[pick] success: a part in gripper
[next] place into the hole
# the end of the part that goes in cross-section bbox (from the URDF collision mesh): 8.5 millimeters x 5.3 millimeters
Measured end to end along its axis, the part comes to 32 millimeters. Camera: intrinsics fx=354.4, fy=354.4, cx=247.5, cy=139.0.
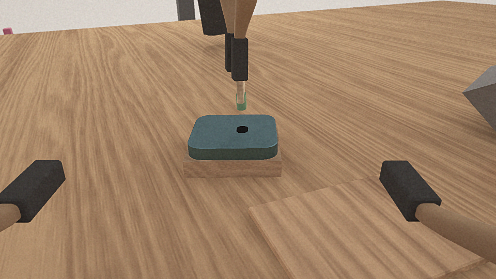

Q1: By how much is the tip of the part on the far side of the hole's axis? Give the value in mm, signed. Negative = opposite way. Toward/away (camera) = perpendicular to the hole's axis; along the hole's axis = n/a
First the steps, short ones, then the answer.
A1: Leading end at (241, 107), hole at (242, 129)
Gap along the axis ≈ 11.7 mm
Pushed straight in, it lands at (242, 126)
Its miss has a component of 2.5 px away from the camera
Scale that way ≈ 0.72 px/mm
Offset = 2.5 / 0.72 = 3.5 mm
So: 3.5
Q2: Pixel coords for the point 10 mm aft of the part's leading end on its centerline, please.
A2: (240, 90)
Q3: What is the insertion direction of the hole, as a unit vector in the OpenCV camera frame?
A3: [0.02, 0.90, 0.44]
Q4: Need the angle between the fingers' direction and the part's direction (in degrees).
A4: 6
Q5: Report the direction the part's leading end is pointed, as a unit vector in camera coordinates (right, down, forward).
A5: [0.04, 0.88, 0.48]
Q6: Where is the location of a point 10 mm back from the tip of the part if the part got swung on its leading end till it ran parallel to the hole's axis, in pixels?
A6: (241, 90)
